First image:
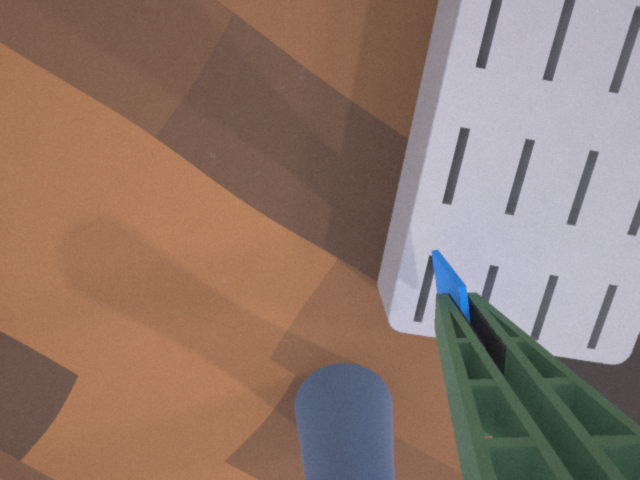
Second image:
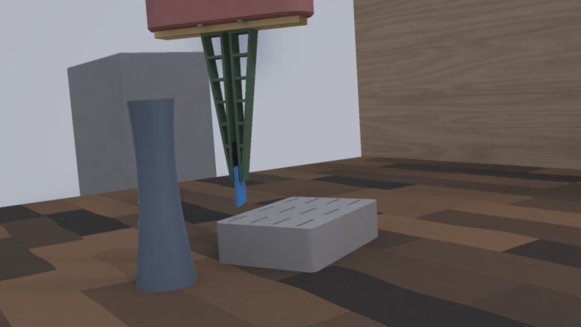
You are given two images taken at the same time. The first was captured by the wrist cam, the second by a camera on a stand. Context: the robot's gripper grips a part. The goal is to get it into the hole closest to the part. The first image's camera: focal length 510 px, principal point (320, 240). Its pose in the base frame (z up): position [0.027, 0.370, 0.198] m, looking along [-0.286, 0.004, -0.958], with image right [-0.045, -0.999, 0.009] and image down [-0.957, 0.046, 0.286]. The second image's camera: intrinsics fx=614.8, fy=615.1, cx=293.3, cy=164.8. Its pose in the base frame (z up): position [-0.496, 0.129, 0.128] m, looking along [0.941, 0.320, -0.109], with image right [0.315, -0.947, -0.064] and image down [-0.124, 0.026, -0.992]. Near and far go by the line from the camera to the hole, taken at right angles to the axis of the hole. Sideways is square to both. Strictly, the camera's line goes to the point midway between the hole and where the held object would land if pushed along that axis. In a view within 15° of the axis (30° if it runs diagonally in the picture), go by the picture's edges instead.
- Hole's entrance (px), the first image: (425, 289)
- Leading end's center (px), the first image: (439, 284)
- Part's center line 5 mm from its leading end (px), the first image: (442, 290)
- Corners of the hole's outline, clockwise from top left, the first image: (429, 255), (438, 256), (421, 322), (413, 321)
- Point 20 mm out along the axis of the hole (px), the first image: (438, 313)
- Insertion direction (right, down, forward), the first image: [-0.01, -0.29, 0.96]
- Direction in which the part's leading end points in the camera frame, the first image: [-0.01, -0.28, 0.96]
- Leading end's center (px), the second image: (241, 204)
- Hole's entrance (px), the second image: (237, 218)
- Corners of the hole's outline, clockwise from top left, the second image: (226, 221), (244, 215), (247, 215), (229, 222)
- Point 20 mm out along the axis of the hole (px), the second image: (235, 194)
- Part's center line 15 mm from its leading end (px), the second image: (240, 186)
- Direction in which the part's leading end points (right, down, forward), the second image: [0.06, 0.99, 0.10]
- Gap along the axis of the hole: 11 mm
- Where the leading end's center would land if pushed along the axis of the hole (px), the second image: (242, 217)
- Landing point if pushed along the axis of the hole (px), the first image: (431, 273)
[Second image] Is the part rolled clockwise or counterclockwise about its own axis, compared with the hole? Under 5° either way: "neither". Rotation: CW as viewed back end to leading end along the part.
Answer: Counterclockwise
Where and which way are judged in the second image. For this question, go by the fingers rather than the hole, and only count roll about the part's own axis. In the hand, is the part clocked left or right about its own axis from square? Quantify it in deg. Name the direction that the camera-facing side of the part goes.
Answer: Right, 10°
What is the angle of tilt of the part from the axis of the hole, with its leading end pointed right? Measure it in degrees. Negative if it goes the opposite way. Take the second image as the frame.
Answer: 0
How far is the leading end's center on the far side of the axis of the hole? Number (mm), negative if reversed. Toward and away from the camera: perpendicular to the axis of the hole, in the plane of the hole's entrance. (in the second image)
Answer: 5
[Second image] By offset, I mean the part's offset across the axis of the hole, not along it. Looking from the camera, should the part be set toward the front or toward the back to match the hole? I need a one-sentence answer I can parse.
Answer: It should be set toward the front.
